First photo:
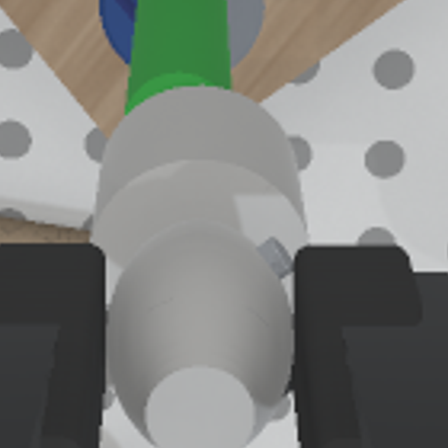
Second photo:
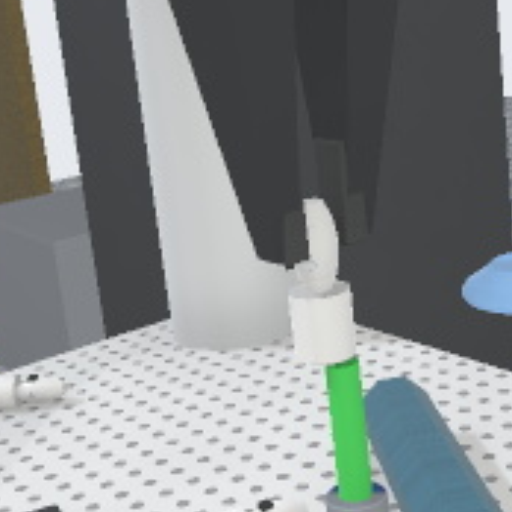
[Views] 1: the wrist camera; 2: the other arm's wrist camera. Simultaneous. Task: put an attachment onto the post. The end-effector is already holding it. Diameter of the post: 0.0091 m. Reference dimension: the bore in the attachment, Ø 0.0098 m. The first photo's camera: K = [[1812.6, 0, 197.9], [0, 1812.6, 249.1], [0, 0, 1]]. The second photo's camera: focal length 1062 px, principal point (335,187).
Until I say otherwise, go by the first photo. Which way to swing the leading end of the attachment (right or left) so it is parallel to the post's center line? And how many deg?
0 deg
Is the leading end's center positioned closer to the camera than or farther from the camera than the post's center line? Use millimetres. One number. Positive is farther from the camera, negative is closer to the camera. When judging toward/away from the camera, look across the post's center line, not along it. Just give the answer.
4.0
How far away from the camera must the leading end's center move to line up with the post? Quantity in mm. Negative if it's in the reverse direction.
-4.0
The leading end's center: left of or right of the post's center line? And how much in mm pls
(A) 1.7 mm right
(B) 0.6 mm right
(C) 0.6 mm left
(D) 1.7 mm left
A
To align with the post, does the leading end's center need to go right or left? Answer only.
left
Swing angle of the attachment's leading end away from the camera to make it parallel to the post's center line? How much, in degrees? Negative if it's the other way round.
0
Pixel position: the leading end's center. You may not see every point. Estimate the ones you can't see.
(198,179)
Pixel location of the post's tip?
(178,125)
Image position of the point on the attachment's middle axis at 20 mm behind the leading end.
(199,275)
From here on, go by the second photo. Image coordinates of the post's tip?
(341,361)
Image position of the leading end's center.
(326,354)
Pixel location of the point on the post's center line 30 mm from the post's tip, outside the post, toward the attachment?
(329,251)
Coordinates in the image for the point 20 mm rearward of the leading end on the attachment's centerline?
(318,281)
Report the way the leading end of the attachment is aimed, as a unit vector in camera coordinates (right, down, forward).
[0.10, 0.97, 0.21]
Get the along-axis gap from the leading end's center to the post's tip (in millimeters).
1.7
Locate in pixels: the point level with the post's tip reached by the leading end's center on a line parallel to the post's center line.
(326,360)
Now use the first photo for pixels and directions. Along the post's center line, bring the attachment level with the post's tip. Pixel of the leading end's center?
(198,172)
